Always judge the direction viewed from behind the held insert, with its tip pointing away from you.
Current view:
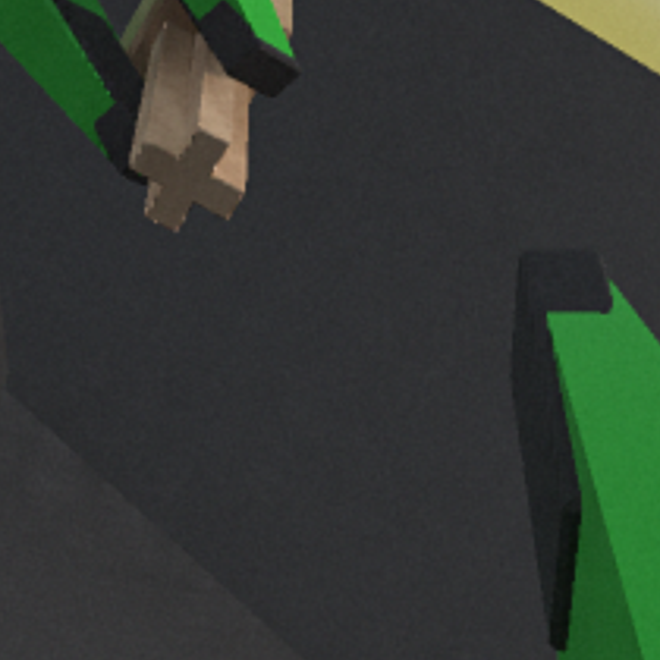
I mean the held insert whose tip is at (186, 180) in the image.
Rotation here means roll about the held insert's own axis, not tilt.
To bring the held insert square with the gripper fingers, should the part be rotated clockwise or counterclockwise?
Counterclockwise
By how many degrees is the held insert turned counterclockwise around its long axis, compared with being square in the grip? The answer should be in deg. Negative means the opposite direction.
-15
